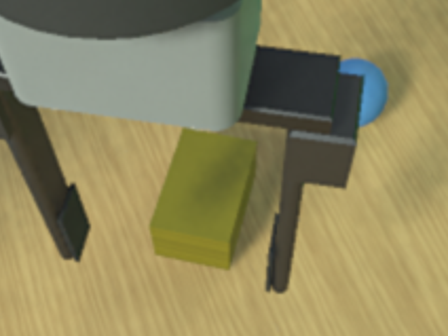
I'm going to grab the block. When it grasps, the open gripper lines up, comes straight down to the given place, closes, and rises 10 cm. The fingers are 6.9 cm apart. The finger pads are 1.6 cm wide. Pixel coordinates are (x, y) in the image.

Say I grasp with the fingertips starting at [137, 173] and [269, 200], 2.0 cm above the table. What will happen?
It's held firmly, and lifts cleanly.
